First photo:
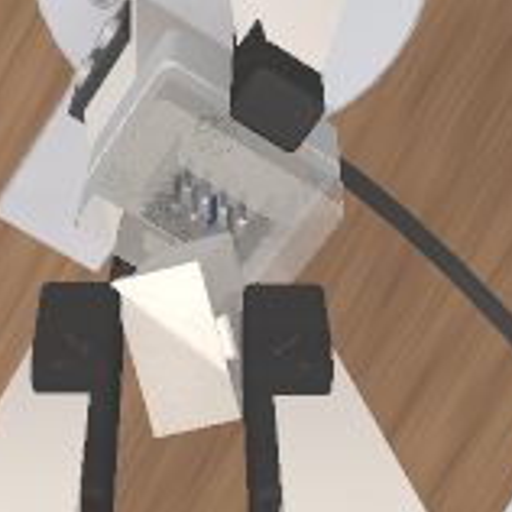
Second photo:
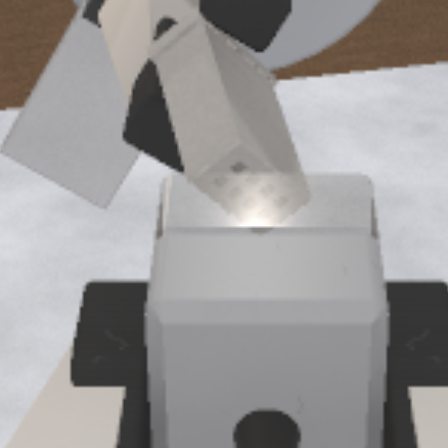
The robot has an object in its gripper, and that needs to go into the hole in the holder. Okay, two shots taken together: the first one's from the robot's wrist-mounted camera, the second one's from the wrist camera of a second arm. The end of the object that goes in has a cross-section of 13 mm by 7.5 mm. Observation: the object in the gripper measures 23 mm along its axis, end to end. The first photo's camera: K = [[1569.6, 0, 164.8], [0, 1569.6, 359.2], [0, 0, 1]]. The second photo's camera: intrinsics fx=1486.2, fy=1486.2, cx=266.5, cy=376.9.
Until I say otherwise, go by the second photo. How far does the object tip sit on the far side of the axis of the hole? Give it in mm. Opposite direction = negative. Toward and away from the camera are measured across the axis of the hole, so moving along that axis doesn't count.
0.2
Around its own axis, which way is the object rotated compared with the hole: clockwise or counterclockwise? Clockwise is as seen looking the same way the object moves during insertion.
Clockwise
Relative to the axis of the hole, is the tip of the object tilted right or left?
Right
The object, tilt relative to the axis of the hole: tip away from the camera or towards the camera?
Away
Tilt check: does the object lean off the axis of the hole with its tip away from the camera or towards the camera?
Away
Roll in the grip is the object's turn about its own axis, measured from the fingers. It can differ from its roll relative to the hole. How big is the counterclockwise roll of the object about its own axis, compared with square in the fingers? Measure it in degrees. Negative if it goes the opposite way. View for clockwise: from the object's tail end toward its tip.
16
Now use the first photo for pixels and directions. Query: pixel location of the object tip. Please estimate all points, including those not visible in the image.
(211, 301)
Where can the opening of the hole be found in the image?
(208, 219)
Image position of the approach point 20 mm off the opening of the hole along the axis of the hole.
(201, 306)
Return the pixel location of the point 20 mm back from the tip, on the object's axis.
(182, 342)
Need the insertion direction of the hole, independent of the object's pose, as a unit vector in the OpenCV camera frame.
[0.06, -0.52, 0.85]
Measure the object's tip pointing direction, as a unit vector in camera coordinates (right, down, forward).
[0.16, -0.22, 0.96]
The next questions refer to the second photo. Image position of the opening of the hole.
(266, 289)
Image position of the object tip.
(251, 191)
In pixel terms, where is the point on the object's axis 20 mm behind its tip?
(216, 79)
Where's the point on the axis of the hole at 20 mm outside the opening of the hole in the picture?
(266, 195)
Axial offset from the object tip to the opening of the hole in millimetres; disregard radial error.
21.2 mm
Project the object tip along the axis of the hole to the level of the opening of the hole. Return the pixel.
(249, 291)
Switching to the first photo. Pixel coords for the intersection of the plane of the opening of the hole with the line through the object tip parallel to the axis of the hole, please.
(217, 209)
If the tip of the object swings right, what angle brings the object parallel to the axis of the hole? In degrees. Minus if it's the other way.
-7
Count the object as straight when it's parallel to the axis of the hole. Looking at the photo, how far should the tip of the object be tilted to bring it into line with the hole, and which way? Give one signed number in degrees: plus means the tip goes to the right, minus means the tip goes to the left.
-7°
